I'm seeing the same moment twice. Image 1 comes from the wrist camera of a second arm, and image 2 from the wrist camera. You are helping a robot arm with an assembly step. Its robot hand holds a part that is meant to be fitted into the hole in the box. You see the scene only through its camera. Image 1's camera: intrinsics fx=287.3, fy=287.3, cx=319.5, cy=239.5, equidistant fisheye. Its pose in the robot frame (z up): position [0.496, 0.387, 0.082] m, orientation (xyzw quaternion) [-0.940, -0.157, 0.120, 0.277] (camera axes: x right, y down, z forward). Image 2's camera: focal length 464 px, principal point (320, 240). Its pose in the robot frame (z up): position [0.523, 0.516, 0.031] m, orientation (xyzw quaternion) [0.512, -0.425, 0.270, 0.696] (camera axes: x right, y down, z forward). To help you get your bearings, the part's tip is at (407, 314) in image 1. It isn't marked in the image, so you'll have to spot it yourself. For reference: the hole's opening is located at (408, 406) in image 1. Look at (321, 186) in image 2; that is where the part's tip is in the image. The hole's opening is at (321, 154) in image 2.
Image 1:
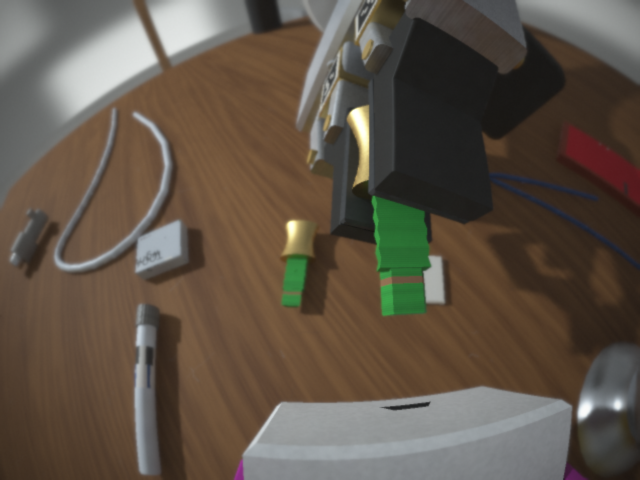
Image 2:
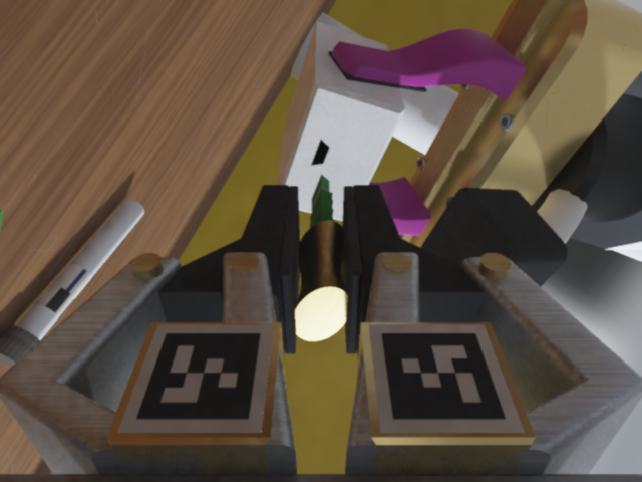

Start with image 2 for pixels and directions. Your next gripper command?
It's lined up and straight, so slide it straight in.
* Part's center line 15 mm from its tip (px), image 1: (400, 226)
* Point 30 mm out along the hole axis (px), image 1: (399, 227)
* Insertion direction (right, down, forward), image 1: [0.00, 0.94, -0.34]
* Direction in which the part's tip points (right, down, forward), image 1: [0.00, 0.94, -0.34]
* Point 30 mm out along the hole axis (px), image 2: (321, 226)
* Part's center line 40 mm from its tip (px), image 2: (320, 315)
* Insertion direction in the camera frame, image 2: [0.00, -0.68, 0.73]
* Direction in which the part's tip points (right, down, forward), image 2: [0.00, -0.68, 0.73]
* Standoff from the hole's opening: 15.1 mm
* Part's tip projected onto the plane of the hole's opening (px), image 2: (321, 153)
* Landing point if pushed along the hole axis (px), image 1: (409, 406)
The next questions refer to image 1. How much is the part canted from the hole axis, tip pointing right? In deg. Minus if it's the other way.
0
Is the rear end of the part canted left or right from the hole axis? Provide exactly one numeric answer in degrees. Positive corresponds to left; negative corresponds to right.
0
